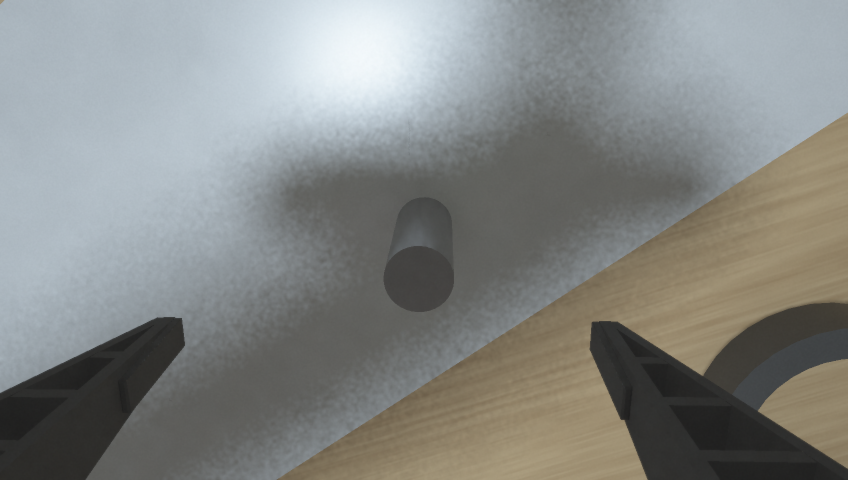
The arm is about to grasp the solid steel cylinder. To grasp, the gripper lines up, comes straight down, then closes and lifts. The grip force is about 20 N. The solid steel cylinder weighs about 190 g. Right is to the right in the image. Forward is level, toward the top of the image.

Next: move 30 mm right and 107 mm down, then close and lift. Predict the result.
A finger catches its edge, and pushes it aside.

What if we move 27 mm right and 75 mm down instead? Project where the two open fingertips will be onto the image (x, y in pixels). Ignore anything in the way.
(345, 235) and (626, 237)

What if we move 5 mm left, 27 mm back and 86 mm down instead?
(265, 296) and (523, 299)

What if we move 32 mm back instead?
(198, 452) and (580, 458)

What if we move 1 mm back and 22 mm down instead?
(214, 299) and (570, 302)
